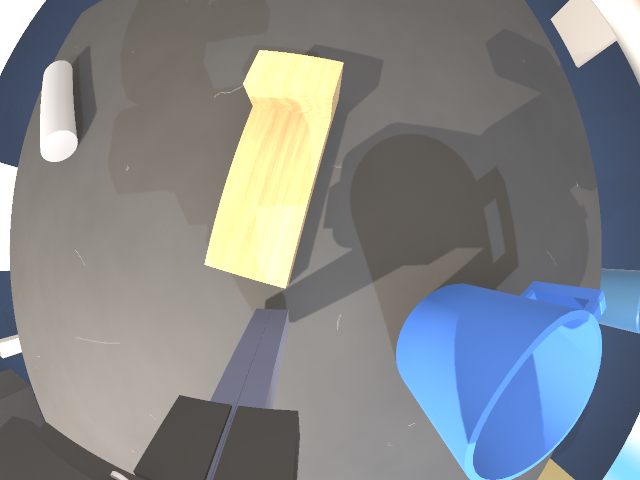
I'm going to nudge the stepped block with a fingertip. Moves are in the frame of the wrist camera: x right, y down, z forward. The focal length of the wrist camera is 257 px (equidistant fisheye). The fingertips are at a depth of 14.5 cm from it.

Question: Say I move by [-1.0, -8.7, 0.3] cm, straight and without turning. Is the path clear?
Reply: No.
